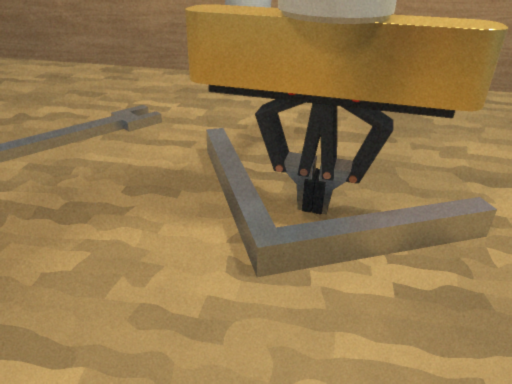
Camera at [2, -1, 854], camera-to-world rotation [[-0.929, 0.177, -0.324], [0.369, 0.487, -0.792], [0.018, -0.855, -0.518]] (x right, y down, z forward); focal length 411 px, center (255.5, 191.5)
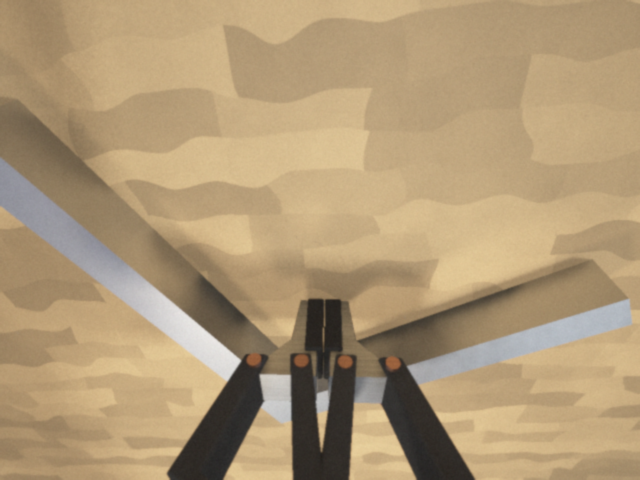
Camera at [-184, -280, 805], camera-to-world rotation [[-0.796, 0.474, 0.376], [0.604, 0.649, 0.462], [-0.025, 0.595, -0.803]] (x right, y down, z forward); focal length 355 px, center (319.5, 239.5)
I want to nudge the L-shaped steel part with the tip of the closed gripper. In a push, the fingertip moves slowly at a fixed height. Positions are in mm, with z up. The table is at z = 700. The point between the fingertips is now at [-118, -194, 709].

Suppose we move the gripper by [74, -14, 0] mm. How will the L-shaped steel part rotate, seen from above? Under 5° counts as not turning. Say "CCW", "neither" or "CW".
neither

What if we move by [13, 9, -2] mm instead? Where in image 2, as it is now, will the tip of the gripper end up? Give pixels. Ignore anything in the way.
[311, 332]
